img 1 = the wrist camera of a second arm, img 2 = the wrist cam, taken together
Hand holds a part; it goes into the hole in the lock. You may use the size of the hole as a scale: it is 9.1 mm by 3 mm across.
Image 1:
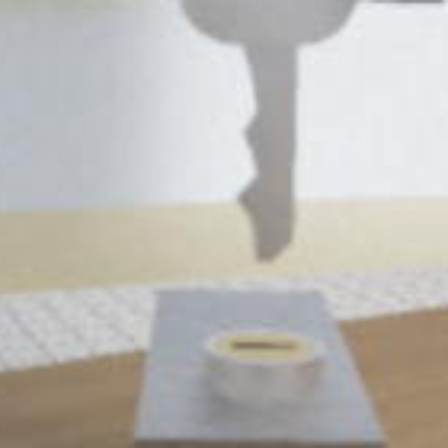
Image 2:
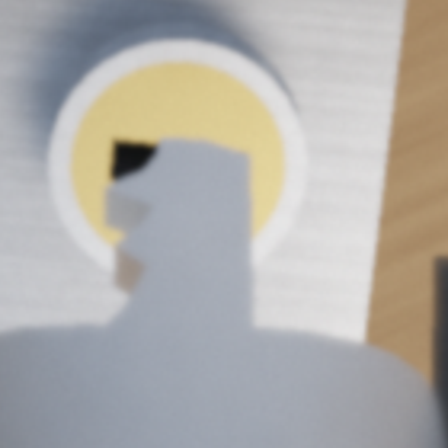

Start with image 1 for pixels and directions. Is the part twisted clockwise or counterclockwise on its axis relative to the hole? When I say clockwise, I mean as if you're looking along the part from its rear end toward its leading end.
counterclockwise
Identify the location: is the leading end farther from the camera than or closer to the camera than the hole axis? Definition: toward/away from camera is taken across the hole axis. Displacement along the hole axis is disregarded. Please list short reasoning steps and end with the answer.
Image 1: leading end at (263, 259), hole at (263, 346)
Image 2: leading end at (181, 156), hole at (178, 166)
Let g be the gap along the axis, d the offset away from image 1's camera, and s the offset to the right in image 1
s ≈ -0.6 mm
In image 1 it looks 12.3 mm out along the axis: 0.96 g + 0.28 d = 12.3
In image 2 it looks -0.6 mm out along the axis: 0.29 g - 0.94 d + 0.18 s = -0.6
Solving: g = 11.6 mm, d = 4.1 mm
Answer: farther
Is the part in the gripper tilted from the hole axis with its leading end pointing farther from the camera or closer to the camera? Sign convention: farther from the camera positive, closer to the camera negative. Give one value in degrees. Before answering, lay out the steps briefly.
If it were straight, the part would be seen about 78° from end-on
It's seen about 76° from end-on
Its rear end leans 78 - 76 = 2° closer to the camera, so its leading end points farther from the camera
Answer: 2
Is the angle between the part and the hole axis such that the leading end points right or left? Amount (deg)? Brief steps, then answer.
Leading end at (263, 259)
30 mm back along its center line: (267, 48)
If it were straight, that would be at (272, 47)
The difference has a component of 5.3 px left
At about 7.32 px/mm, that's 5.3 / 7.32 = 0.7 mm
Its rear end leans asin(0.7 / 30) = 1° that way, so its leading end points right
Answer: right, 1°
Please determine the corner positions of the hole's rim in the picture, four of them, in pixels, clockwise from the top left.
(231, 342), (295, 344), (296, 349), (231, 348)
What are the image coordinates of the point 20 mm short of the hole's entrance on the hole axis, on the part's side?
(269, 206)
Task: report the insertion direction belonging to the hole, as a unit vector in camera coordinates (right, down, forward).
[-0.04, 0.95, 0.31]
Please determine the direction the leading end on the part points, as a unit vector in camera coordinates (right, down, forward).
[-0.02, 0.94, 0.35]
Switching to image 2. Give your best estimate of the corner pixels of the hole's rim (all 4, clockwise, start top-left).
(112, 137), (248, 151), (243, 194), (107, 180)
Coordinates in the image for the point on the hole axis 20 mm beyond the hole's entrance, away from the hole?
(180, 265)
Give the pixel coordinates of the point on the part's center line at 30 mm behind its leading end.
(167, 355)
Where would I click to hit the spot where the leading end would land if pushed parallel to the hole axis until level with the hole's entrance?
(179, 106)
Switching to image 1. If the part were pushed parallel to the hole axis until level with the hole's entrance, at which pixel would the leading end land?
(260, 338)
